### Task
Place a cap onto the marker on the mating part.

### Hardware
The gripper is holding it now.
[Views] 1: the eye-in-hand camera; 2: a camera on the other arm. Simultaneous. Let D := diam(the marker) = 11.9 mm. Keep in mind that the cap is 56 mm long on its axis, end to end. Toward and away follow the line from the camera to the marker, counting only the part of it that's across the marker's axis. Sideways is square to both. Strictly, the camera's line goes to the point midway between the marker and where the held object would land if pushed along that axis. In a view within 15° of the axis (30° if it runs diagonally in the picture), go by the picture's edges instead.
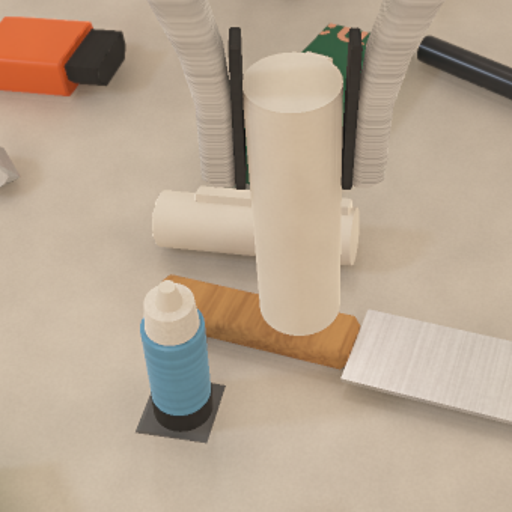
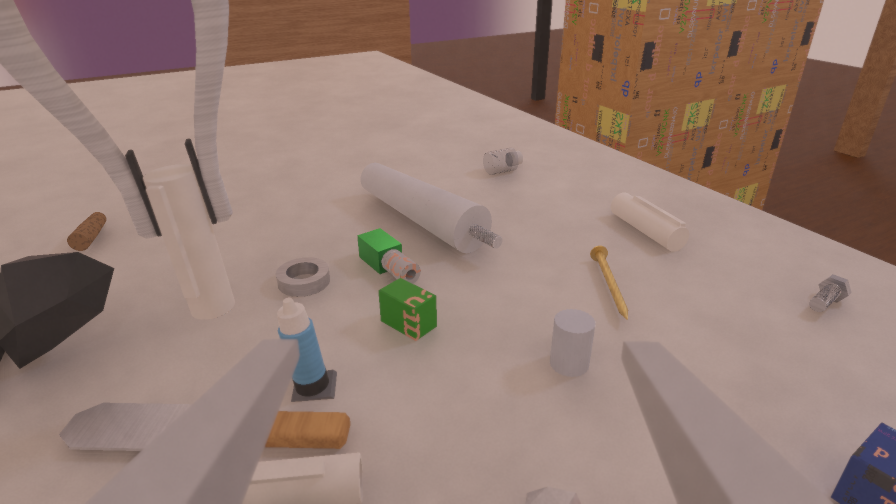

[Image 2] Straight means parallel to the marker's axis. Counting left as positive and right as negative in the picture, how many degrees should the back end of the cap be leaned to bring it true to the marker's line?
2°
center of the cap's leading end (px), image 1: (300, 304)
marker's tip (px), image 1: (166, 286)
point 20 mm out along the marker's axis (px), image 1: (157, 219)
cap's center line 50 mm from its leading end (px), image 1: (293, 111)
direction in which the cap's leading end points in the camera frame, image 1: [0.01, 0.71, 0.70]
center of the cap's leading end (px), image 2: (213, 307)
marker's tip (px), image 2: (287, 300)
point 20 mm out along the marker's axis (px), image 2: (274, 256)
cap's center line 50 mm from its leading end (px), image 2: (174, 189)
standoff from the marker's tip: 1 mm
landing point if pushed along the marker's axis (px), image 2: (214, 310)
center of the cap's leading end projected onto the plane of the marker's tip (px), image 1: (299, 309)

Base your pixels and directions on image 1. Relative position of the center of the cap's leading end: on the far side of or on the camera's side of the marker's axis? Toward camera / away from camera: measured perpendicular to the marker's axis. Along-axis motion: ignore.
camera's side

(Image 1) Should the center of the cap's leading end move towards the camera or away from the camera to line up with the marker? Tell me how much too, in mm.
away, 9 mm
